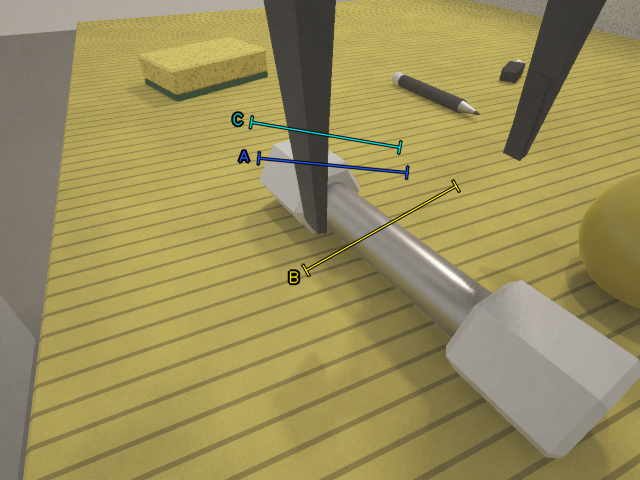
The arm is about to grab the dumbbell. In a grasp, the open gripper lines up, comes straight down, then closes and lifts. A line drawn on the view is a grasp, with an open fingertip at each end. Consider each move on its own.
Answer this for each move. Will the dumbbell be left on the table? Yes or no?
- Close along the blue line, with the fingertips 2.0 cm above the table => Yes
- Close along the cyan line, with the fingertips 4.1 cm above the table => Yes
